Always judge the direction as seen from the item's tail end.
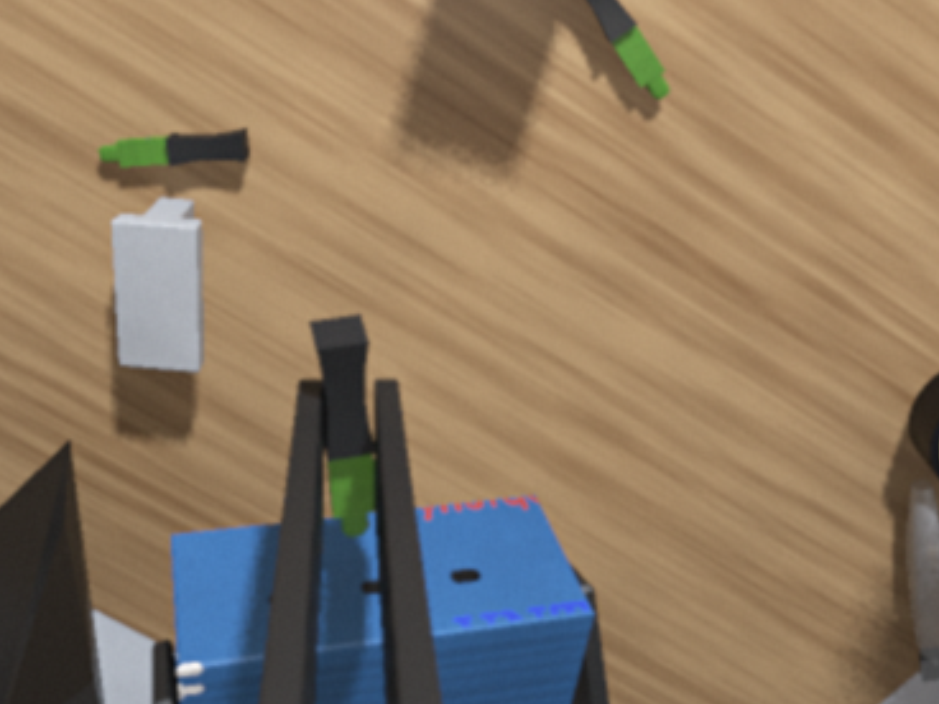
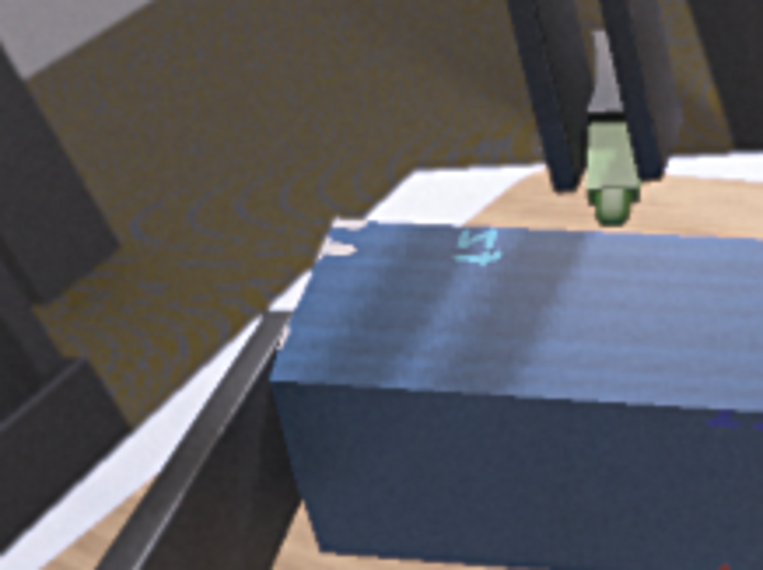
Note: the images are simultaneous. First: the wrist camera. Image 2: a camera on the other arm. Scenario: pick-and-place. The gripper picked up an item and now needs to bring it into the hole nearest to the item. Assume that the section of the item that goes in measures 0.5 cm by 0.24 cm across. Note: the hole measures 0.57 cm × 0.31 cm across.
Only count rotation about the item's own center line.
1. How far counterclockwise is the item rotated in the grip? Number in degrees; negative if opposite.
9
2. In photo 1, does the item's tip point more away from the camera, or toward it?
away
